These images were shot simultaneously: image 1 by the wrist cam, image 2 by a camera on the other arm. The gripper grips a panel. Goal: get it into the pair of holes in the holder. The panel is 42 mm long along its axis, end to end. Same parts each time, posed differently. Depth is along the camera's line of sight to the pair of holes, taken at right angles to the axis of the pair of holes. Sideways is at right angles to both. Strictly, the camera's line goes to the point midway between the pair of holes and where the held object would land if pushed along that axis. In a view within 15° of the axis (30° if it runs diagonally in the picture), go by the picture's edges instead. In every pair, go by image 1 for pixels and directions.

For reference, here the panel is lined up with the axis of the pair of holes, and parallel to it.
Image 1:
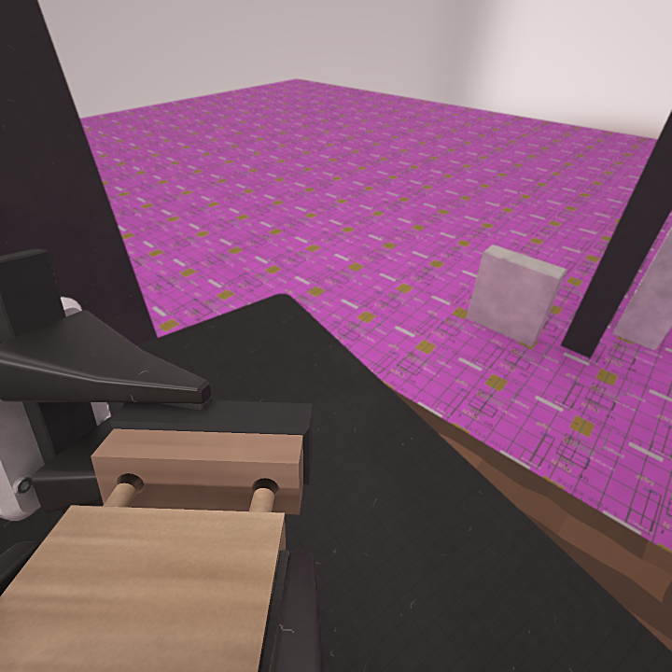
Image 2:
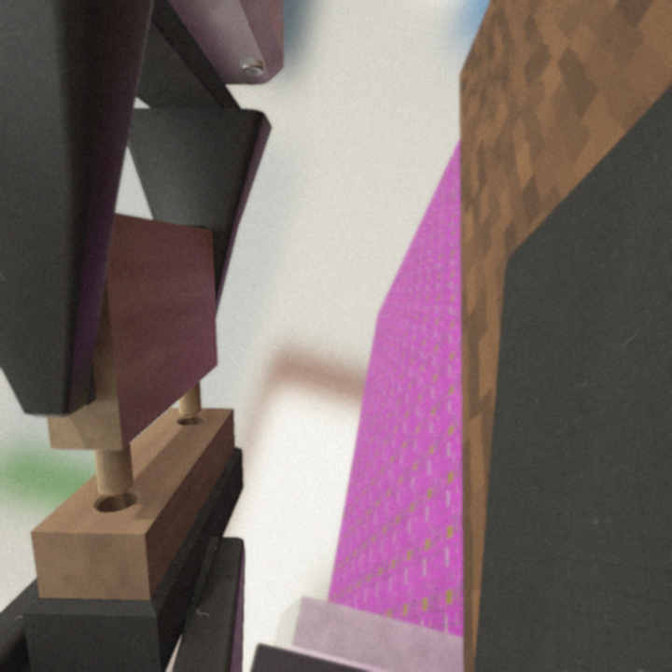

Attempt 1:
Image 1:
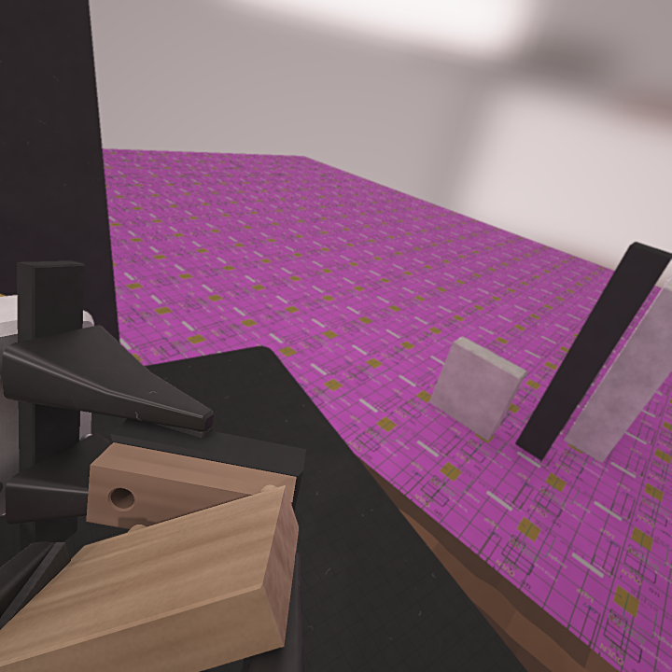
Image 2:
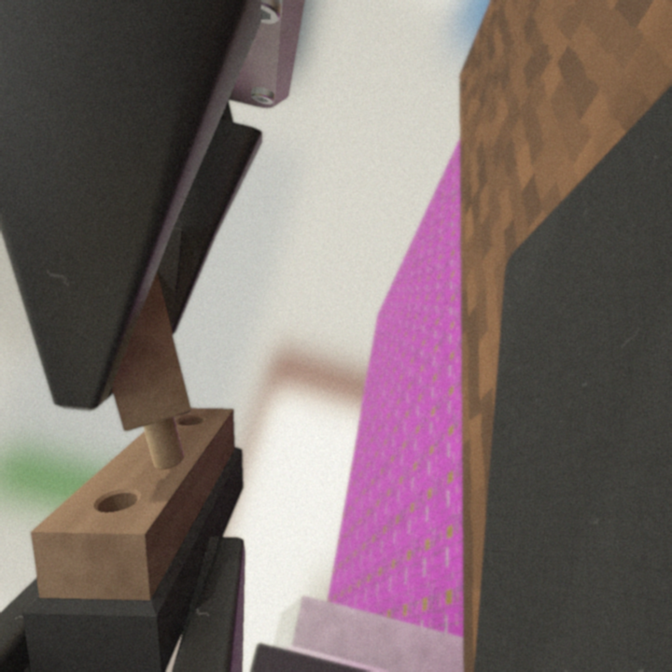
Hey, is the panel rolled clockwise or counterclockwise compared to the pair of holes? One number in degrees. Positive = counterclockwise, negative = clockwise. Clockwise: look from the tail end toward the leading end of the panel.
29
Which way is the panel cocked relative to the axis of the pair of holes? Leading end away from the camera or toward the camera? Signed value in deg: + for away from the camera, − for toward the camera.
10
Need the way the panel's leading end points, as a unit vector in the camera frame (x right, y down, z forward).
[-0.02, -0.08, 1.00]
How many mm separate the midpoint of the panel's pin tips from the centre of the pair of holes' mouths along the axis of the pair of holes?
1.7 mm

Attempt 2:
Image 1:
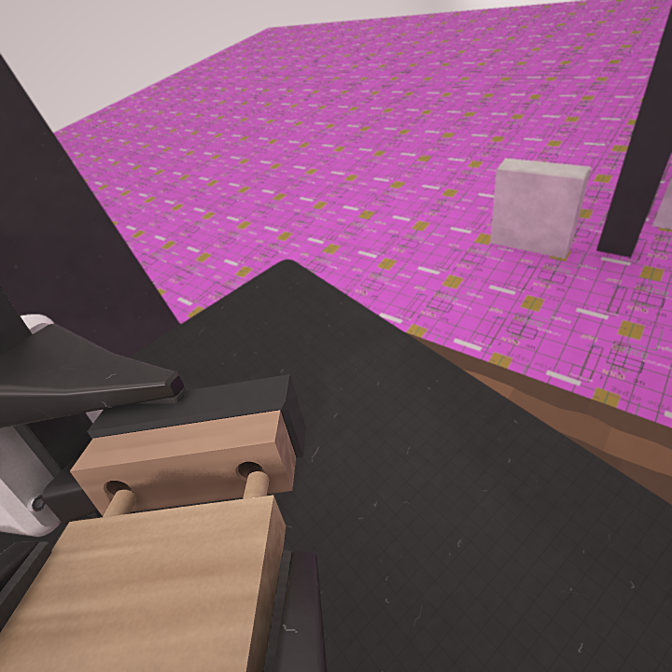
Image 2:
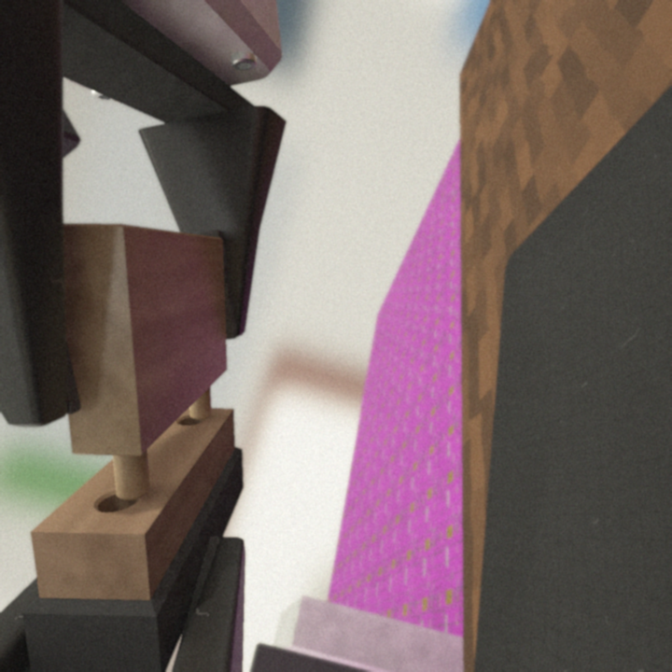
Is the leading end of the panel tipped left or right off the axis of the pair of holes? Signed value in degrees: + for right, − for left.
0
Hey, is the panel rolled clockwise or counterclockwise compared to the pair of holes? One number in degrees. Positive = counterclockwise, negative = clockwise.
0
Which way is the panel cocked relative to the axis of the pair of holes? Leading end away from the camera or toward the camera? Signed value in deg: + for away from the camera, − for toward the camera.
0
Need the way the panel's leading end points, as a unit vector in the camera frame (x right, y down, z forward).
[0.00, -0.50, 0.87]
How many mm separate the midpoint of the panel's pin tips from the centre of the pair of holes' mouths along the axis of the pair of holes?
0.1 mm

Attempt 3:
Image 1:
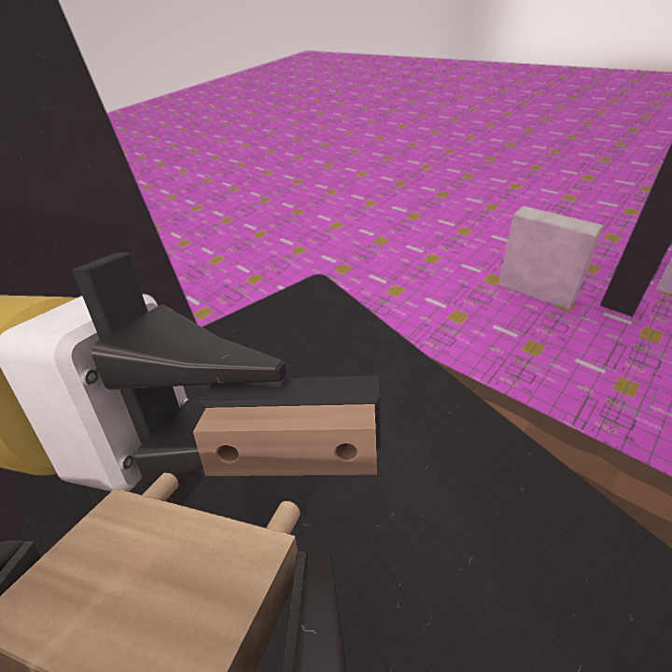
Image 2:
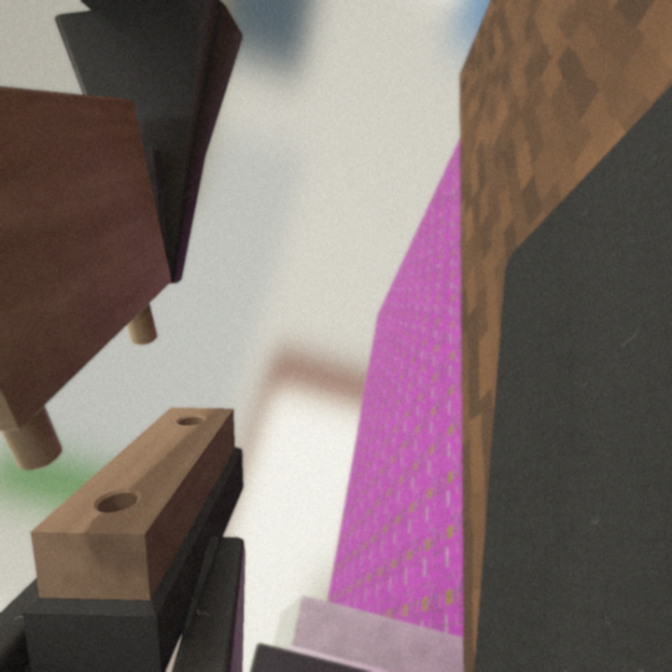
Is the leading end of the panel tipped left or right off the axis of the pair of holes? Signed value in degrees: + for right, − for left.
16
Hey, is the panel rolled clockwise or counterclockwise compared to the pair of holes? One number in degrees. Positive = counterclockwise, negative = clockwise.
1
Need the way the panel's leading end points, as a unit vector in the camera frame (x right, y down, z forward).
[0.33, -0.43, 0.84]
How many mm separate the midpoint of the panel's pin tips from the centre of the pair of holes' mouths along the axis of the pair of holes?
16.5 mm

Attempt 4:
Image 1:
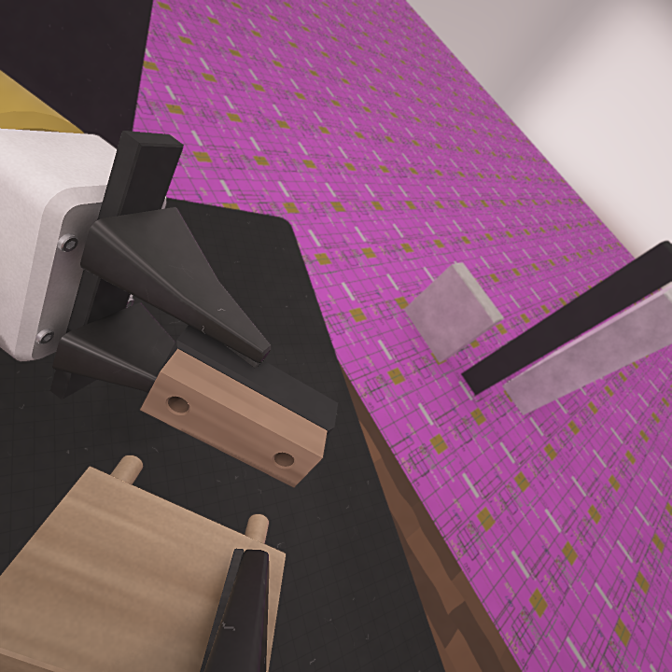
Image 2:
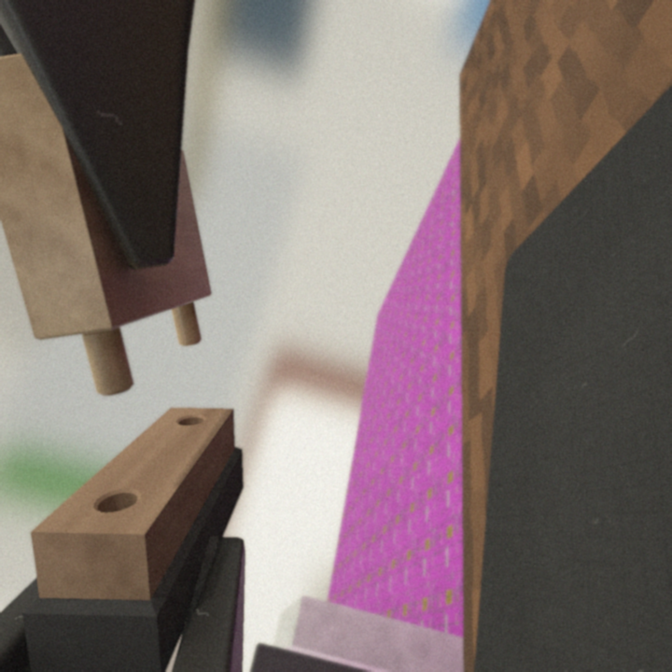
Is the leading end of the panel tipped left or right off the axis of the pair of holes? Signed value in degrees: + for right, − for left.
-1
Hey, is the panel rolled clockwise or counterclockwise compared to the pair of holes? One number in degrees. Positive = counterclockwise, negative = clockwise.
1
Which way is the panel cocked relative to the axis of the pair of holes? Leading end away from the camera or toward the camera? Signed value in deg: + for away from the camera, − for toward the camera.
9
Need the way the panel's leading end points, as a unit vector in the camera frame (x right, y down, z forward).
[0.02, -0.41, 0.91]
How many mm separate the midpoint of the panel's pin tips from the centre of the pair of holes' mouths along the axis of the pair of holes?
18.4 mm

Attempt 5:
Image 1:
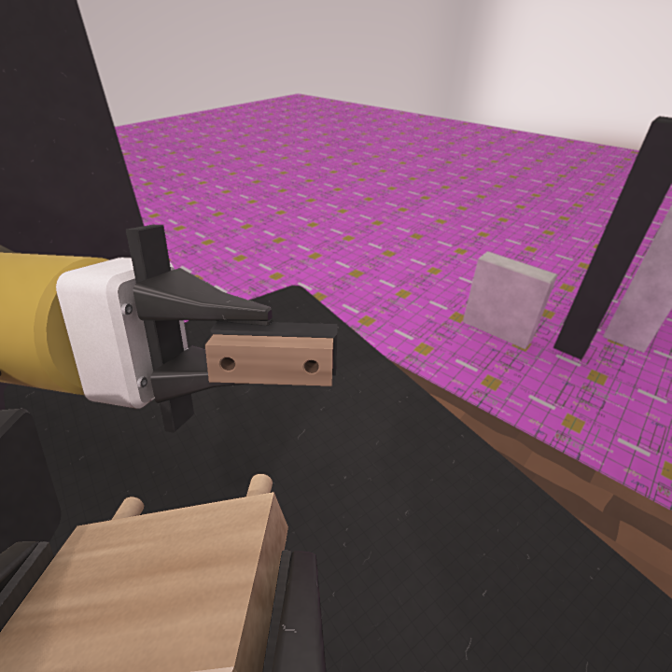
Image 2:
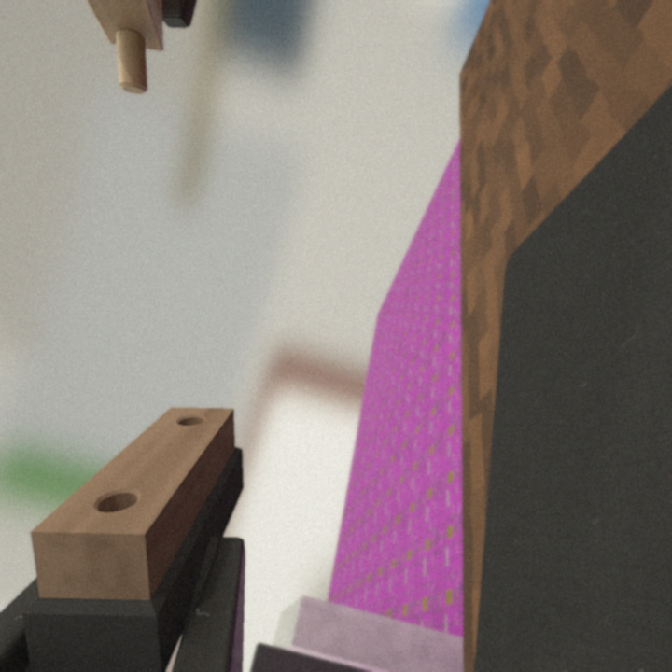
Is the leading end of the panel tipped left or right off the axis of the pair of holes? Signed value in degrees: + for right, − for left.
0
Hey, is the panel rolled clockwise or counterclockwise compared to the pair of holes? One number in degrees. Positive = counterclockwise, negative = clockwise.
16
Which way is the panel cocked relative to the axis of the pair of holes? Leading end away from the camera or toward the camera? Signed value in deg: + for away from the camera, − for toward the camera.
-2
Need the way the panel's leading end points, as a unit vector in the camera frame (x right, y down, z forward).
[0.03, -0.40, 0.91]
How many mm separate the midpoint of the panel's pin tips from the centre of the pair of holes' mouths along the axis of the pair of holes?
67.7 mm
